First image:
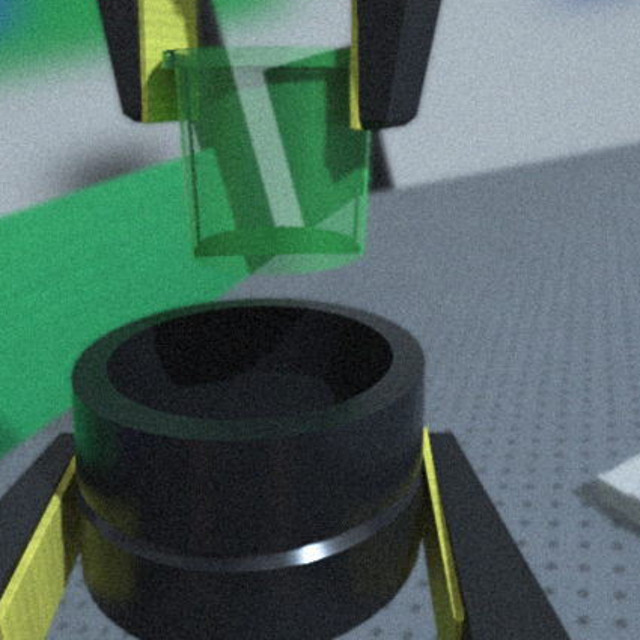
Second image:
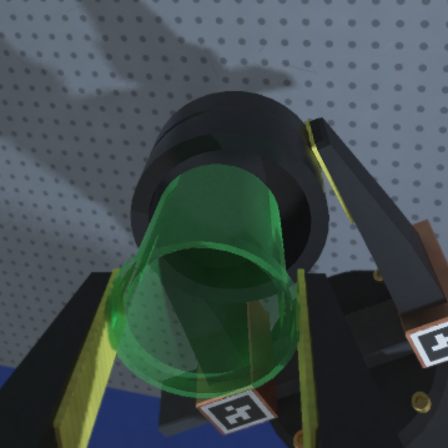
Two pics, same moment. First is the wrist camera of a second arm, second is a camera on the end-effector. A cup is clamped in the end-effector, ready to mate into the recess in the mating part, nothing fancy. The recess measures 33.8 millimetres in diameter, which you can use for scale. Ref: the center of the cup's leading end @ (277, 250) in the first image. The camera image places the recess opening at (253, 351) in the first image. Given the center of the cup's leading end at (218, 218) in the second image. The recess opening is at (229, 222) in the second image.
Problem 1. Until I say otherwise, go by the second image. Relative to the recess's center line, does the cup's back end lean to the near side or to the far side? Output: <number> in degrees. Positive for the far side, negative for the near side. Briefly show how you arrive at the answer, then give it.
Leading end at (218, 218)
20 mm back along its center line: (207, 296)
If it were straight, that would be at (206, 296)
The difference has a component of 0.3 px to the far side
At about 5.39 px/mm, that's 0.3 / 5.39 = 0.1 mm
Its back end leans asin(0.1 / 20) = 0° that way
So: 0
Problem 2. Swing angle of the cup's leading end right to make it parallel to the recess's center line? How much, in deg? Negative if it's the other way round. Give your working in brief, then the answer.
Leading end at (218, 218)
20 mm back along its center line: (207, 296)
If it were straight, that would be at (206, 296)
The difference has a component of 0.3 px right
At about 6.67 px/mm, that's 0.3 / 6.67 = 0.0 mm
Its back end leans asin(0.0 / 20) = 0° that way
So: 0
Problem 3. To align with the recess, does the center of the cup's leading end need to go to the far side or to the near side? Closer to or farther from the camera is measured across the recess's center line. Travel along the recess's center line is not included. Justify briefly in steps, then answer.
The second image: leading end at (218, 218), recess at (229, 222)
The first image: leading end at (277, 250), recess at (253, 351)
Let g be the gap along the axis, d the offset away from the second image's camera, and s the offset to the right in the second image
s ≈ -2.3 mm
In the second image it looks -0.6 mm out along the axis: 0.57 g + 0.82 d + 0.01 s = -0.6
In the first image it looks 12.6 mm out along the axis: 0.93 g - 0.29 d - 0.24 s = 12.6
Solving: g = 10.5 mm, d = -8.0 mm
So: Far side
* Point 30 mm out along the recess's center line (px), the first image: (249, 101)
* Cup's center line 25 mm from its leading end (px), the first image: (275, 56)
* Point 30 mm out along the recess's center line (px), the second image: (216, 337)
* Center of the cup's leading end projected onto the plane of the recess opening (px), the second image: (223, 187)
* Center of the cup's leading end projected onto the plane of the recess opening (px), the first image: (278, 327)
